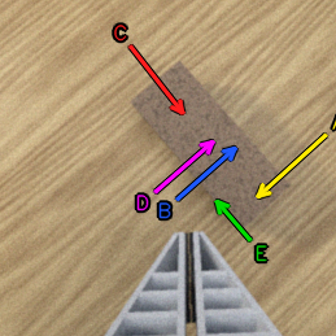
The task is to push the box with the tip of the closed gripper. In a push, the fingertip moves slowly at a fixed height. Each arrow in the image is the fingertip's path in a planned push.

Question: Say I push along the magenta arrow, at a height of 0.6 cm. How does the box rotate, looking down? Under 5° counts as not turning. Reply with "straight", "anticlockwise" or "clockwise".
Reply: straight
